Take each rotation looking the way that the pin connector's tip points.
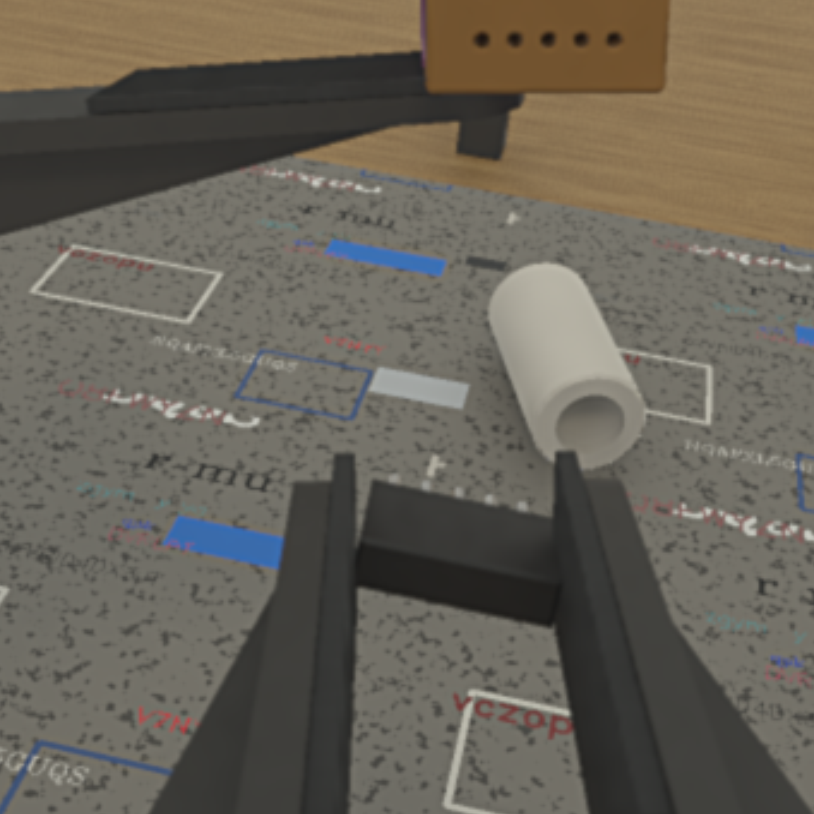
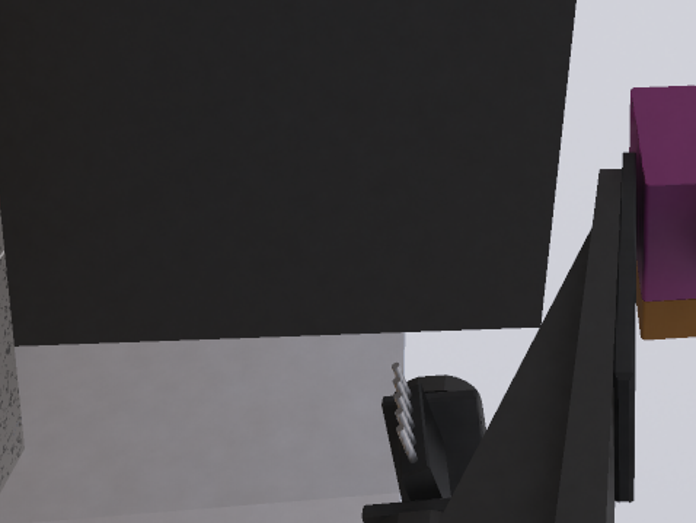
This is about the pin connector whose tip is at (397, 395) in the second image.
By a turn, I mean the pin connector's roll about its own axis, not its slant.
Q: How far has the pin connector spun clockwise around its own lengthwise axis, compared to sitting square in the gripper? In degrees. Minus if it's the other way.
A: 12
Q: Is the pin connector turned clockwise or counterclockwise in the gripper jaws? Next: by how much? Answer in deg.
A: Clockwise, 12°
